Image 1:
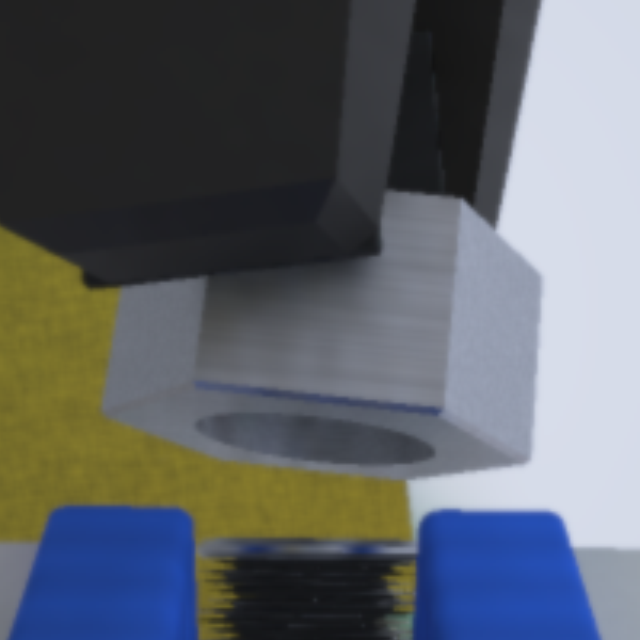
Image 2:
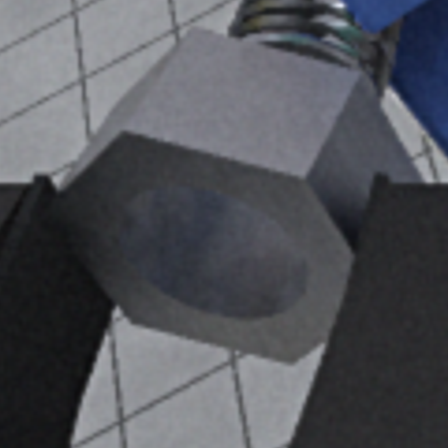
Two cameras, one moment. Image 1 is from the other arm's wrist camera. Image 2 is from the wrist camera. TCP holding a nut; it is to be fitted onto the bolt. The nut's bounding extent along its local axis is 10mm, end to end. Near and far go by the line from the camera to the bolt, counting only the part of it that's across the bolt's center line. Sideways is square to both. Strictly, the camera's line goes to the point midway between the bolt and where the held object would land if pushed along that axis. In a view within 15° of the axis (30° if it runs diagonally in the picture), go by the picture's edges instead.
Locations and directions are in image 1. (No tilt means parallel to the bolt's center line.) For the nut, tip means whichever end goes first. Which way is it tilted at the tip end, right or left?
left

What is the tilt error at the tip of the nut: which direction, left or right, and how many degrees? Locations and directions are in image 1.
Left, 6°

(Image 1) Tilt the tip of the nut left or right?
Right

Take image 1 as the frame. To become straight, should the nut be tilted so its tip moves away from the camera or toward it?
It should be tilted so its tip moves away from the camera.

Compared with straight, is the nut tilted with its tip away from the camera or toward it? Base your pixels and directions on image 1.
It's tilted with its tip toward the camera.
